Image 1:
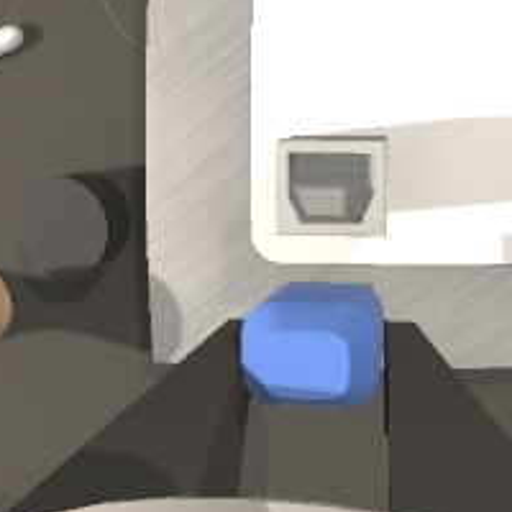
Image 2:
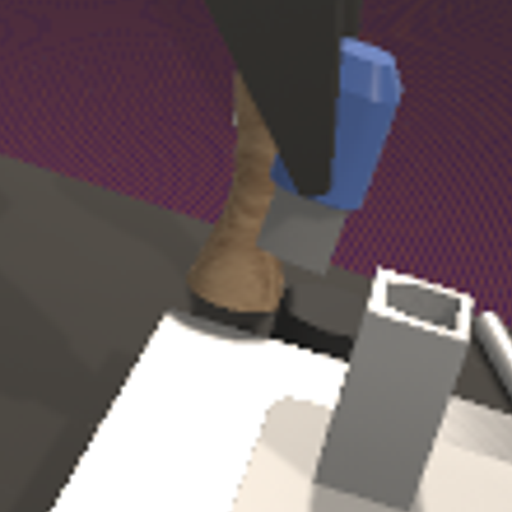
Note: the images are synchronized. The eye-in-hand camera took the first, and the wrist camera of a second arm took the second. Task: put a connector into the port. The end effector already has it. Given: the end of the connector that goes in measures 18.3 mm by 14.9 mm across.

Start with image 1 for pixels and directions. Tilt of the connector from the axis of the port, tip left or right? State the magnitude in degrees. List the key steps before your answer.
Tip at [332, 315]
30 mm back along its center line: [315, 347]
If it were straight, that would be at [322, 357]
The difference has a component of 6.7 px left
At about 5.51 px/mm, that's 6.7 / 5.51 = 1.2 mm
Its rear end leans asin(1.2 / 30) = 2° that way, so its tip points right
So: Right, 2°

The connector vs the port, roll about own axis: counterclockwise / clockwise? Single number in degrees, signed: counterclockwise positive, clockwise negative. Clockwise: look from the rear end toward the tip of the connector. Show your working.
Across its tip, its midline runs from [291, 314] to [374, 316]
Matched to the port, that would run from [291, 314] to [374, 316]
So it's rolled about 0°
So: 0

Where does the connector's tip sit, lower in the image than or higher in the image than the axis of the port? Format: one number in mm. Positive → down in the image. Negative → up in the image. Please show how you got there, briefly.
Tip at [332, 315], port at [330, 188]
Gap along the axis ≈ 3.0 mm
Pushed straight in, it lands at [333, 312]
Its miss has a component of 123.8 px down in the image
Scale that way ≈ 4.47 px/mm
Offset = 123.8 / 4.47 = 27.7 mm
So: 27.7

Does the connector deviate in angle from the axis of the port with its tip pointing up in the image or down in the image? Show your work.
Tip at [332, 315]
30 mm back along its center line: [315, 347]
If it were straight, that would be at [322, 357]
The difference has a component of 10.4 px up in the image
At about 5.23 px/mm, that's 10.4 / 5.23 = 2.0 mm
Its rear end leans asin(2.0 / 30) = 4° that way, so its tip points down in the image
So: Down

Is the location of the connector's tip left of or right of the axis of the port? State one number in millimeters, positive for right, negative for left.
0.1

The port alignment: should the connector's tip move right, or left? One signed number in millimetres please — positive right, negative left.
-0.1

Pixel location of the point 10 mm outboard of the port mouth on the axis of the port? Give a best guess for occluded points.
[327, 193]

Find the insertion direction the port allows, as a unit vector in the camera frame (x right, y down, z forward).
[-0.05, -0.05, 1.00]

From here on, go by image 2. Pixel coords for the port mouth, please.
[422, 303]

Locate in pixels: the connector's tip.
[294, 249]

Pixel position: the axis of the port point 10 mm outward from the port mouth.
[436, 258]

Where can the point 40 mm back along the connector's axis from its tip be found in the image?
[359, 65]

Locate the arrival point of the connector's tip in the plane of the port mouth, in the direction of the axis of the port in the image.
[290, 263]
